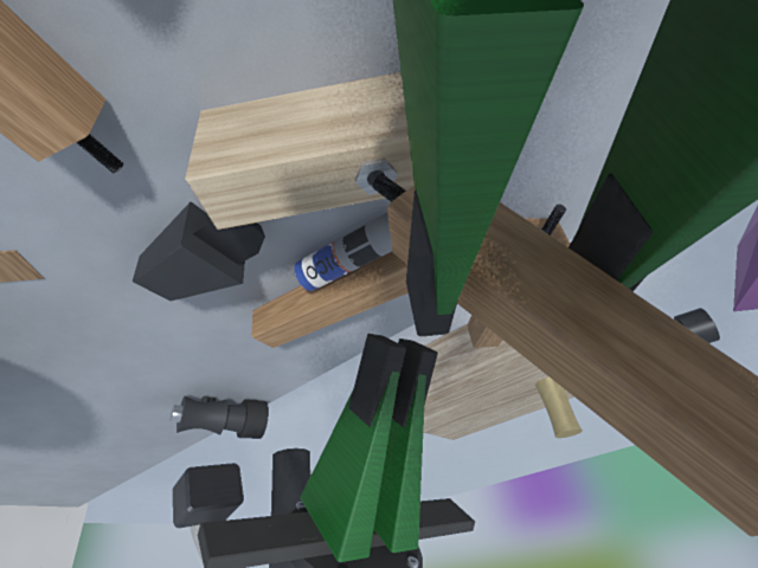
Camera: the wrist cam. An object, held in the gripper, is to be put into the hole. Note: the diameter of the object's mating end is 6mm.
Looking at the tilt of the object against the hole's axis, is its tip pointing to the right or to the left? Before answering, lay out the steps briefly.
Tip at [378, 181]
50 mm back along its center line: [496, 268]
If it were straight, that would be at [401, 305]
The difference has a component of 103.7 px to the right
At about 3.72 px/mm, that's 103.7 / 3.72 = 27.9 mm
Its rear end leans asin(27.9 / 50) = 34° that way, so its tip points to the left
Answer: left

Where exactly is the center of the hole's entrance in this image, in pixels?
[376, 178]

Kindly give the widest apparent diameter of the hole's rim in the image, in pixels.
19

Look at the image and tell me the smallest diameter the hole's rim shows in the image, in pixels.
15

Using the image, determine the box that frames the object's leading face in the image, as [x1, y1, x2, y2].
[371, 173, 384, 189]

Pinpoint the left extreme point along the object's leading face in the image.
[371, 186]

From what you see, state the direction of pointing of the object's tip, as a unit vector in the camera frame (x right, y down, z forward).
[-0.66, -0.60, 0.46]

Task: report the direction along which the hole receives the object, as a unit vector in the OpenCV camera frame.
[-0.12, -0.79, 0.60]

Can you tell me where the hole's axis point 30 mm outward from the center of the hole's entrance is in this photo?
[389, 244]

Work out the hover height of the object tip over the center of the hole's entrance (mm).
2.8

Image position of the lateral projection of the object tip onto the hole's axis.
[377, 184]

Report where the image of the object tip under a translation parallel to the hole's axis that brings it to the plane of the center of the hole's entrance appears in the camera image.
[377, 175]
